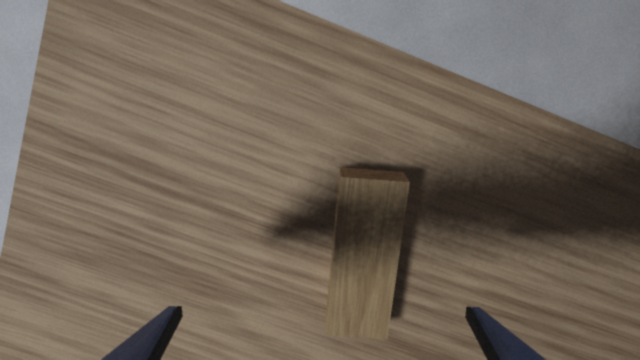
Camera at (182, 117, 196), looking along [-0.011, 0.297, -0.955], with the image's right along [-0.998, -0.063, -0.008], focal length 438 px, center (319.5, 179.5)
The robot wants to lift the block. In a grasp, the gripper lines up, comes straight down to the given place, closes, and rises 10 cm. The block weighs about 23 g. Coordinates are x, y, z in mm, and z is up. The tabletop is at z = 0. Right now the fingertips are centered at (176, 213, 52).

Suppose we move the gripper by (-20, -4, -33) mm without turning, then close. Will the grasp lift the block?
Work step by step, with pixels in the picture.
Open fingertips: (248, 263) and (487, 263)
Their height above the table: 19 mm
Way in: clear.
Between the pads: nothing. They close 4 mm short of it.
Answer: No.
